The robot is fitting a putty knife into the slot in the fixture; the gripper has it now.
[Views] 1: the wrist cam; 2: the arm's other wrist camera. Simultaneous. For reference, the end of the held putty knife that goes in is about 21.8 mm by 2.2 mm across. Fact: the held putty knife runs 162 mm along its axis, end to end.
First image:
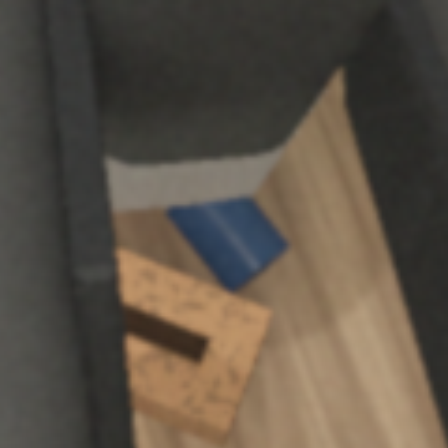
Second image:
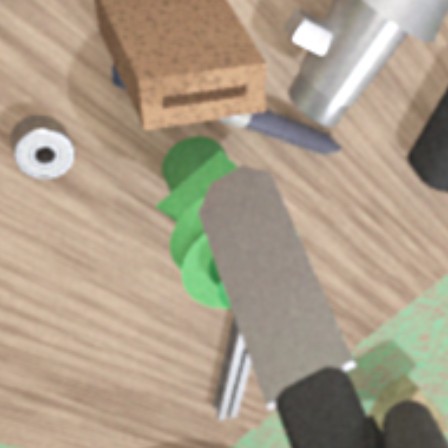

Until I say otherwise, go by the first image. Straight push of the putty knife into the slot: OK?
Not yet. Tilt the putty knife's back end 4° to the left, pivoting on its leading end. Turn it 28° clockwise, as seen from its back end. Shift the putty knife 5 mm to the left and 10 mm toward the bottom of the picture. Then push it straight in.
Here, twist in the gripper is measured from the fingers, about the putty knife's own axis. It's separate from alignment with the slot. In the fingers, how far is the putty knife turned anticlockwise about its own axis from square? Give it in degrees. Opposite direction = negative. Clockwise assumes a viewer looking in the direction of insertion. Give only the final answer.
-1
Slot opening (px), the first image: (115, 314)
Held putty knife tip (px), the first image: (148, 203)
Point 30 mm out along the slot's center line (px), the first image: (103, 285)
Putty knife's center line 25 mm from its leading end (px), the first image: (159, 171)
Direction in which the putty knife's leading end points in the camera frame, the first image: [-0.02, 0.32, 0.95]
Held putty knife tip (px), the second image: (227, 175)
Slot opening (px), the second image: (205, 96)
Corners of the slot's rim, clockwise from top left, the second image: (162, 96), (246, 84), (246, 96), (163, 108)
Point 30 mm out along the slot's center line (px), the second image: (243, 167)
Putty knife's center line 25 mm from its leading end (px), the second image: (253, 239)
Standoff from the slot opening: 19 mm
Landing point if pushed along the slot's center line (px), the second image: (205, 132)
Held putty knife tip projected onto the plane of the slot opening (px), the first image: (152, 227)
